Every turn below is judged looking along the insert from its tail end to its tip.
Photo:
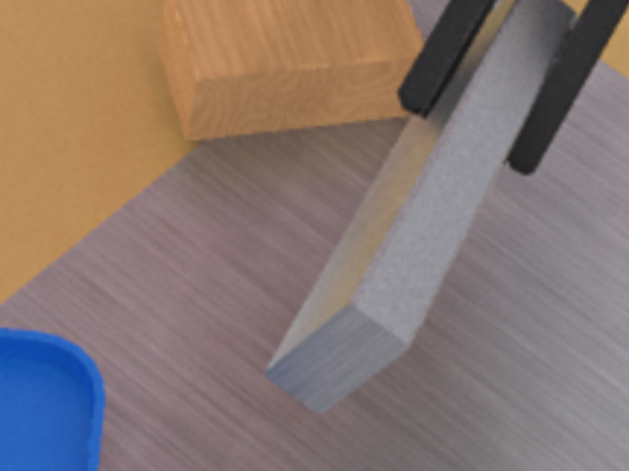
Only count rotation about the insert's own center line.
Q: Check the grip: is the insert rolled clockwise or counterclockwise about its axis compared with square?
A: counterclockwise
